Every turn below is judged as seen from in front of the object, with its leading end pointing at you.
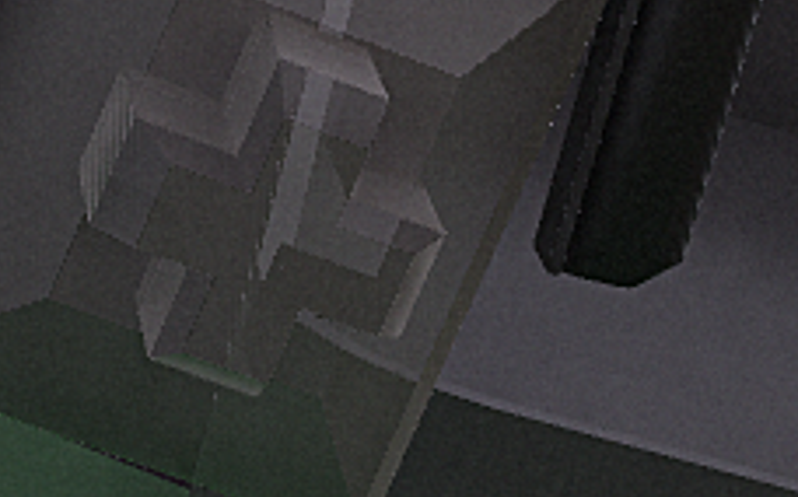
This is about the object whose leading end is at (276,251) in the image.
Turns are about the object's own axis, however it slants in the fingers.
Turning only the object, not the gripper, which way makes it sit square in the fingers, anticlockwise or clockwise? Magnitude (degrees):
Anticlockwise, 7.7 degrees
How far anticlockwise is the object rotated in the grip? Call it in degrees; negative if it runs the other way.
-7.7
